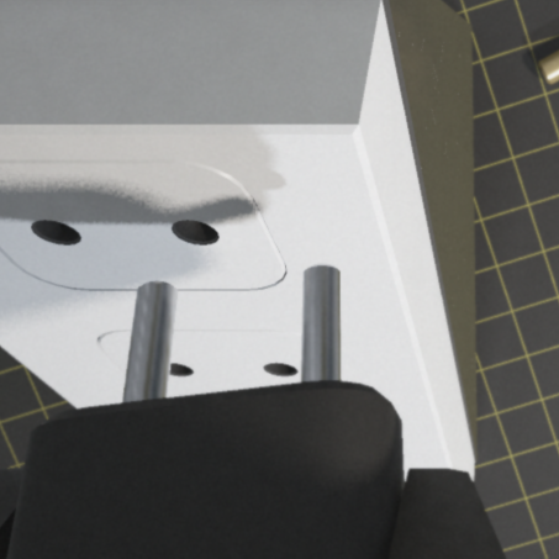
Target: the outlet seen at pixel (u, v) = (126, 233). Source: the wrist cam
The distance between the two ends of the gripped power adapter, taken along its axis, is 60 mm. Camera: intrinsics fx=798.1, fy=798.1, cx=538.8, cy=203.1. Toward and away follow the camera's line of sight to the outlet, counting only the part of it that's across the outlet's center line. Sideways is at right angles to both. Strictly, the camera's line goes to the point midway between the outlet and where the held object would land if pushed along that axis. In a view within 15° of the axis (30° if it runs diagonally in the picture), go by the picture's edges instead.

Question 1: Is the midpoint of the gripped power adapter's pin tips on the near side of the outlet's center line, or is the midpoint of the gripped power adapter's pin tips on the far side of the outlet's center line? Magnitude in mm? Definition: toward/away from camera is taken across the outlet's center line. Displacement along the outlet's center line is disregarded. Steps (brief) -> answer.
Tip at x=240, y=278, outlet at x=126, y=233
Gap along the axis ≈ 12.6 mm
Pushed straight in, it lands at x=262, y=192
Its miss has a component of 73.6 px to the near side
Scale that way ≈ 4.06 px/mm
Offset = 73.6 / 4.06 = 18.1 mm
=> 18.1 mm to the near side
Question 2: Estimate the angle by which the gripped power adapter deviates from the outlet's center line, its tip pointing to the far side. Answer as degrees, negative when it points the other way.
-3
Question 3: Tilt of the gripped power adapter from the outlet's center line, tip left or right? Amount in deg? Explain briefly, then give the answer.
Tip at x=240, y=278
20 mm back along its center line: x=229, y=450
If it were straight, that would be at x=197, y=445
The difference has a component of 33.1 px right
At about 10.05 px/mm, that's 33.1 / 10.05 = 3.3 mm
Its back end leans asin(3.3 / 20) = 9° that way, so its tip points left
=> 9° left
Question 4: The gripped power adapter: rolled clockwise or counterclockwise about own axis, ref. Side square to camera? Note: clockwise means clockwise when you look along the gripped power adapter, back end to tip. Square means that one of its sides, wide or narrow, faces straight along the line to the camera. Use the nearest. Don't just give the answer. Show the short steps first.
Across its tip, its midline runs from x=139, y=288 to x=339, y=267
Square to the camera, that would run from x=131, y=275 to x=341, y=280
So it's rolled about 19° counterclockwise
=> counterclockwise
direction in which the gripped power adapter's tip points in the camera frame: [-0.12, -0.87, 0.48]
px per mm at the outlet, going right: 8.1
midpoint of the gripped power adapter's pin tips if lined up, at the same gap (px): x=95, y=315
